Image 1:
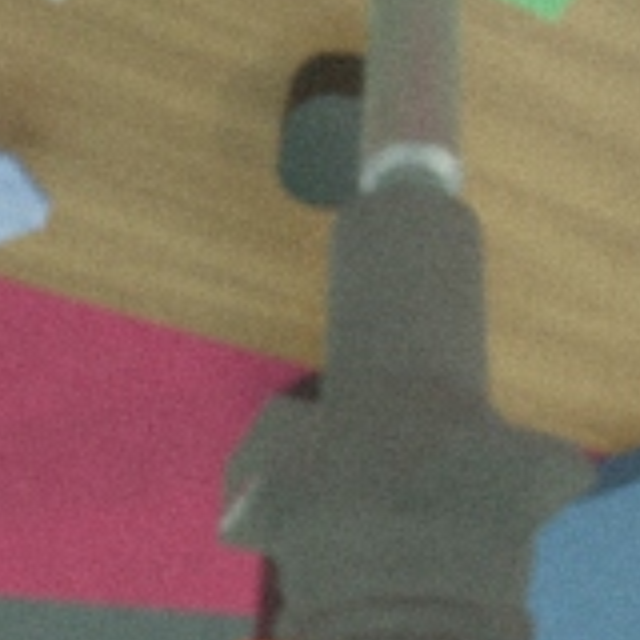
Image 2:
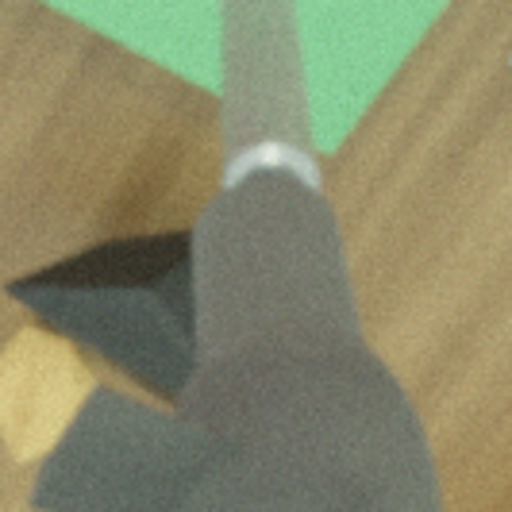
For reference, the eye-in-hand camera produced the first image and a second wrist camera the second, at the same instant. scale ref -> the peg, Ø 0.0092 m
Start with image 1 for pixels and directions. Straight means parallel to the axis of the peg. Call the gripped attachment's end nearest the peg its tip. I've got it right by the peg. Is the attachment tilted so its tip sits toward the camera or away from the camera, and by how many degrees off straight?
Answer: Tip toward the camera, 2°

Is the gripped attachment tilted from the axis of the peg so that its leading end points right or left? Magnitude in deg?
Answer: left, 1°
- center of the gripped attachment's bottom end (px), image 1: [406, 235]
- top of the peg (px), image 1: [411, 191]
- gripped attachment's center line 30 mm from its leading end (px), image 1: [406, 539]
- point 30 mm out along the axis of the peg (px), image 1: [407, 468]
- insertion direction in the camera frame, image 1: [0.02, -0.81, 0.58]
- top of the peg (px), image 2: [272, 193]
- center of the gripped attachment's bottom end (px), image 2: [266, 236]
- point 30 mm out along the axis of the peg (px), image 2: [290, 437]
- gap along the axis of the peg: 0.0061 m
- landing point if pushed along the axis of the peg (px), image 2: [264, 196]
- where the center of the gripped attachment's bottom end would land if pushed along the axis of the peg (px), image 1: [407, 185]
